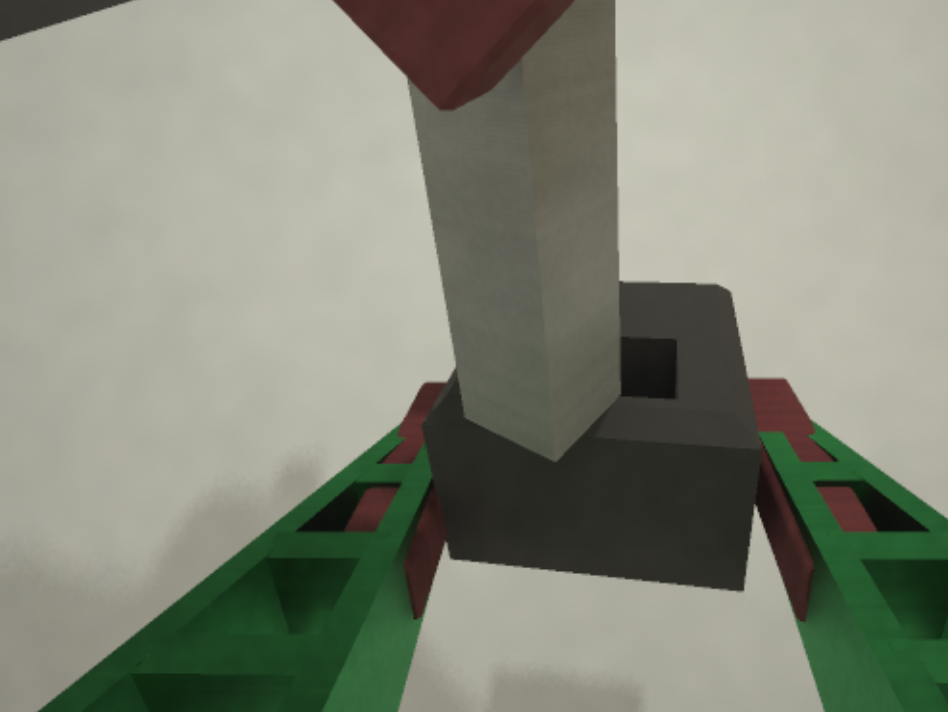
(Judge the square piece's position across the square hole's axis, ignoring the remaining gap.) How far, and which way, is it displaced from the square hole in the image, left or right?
9.4 mm left

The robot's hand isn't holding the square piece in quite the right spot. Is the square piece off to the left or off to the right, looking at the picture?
It's off to the left.

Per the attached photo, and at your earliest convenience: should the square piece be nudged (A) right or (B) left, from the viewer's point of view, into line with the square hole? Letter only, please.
A

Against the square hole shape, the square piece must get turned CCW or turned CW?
CCW

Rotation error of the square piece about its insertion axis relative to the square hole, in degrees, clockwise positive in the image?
+26

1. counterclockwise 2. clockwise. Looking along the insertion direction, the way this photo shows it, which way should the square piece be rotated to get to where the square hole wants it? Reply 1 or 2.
1

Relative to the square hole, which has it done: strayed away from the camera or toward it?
toward

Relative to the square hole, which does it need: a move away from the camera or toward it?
away
